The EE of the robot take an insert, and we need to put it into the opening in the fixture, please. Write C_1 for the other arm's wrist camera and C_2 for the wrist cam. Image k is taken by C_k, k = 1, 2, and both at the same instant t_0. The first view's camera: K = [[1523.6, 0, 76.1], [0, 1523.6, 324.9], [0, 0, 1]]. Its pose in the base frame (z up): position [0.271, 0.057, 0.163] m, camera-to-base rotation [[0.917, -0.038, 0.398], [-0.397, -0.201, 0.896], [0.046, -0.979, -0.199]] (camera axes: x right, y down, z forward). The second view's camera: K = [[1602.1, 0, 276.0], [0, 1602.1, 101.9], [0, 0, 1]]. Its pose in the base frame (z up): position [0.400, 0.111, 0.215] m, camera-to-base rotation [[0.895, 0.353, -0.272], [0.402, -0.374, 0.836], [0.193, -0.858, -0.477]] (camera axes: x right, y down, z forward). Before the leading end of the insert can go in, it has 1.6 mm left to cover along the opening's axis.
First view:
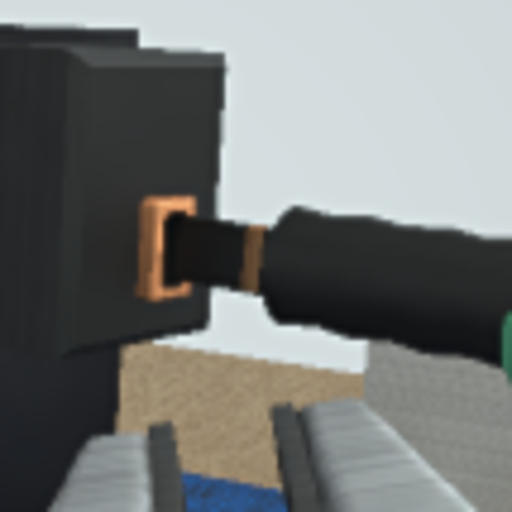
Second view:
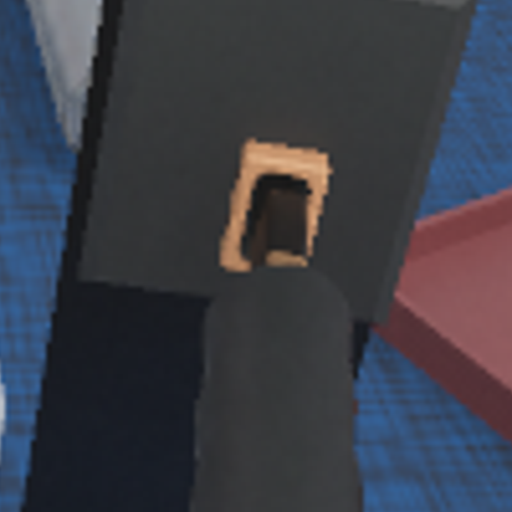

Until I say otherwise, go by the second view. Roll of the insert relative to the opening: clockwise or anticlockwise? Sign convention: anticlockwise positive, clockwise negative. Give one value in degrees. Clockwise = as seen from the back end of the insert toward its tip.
-3.8
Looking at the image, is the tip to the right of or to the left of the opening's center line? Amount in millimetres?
right, 0.2 mm
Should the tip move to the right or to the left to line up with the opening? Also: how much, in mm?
left, 0.2 mm
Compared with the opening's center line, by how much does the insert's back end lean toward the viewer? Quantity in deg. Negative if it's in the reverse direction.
0.0
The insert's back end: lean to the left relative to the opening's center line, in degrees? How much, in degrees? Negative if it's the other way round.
0.0
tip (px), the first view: [184, 247]
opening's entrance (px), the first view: [174, 250]
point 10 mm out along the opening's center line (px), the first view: [236, 260]
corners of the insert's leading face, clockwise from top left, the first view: [180, 218], [195, 218], [189, 276], [174, 276]
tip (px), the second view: [276, 225]
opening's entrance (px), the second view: [274, 220]
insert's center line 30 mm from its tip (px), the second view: [276, 442]
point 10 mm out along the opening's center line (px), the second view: [274, 283]
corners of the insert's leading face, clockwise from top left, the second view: [270, 187], [304, 195], [282, 261], [249, 254]
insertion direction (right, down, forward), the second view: [0.00, -0.49, 0.87]
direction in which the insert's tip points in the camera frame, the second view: [0.00, -0.49, 0.87]
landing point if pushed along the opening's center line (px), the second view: [276, 216]
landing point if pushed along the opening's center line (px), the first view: [175, 246]
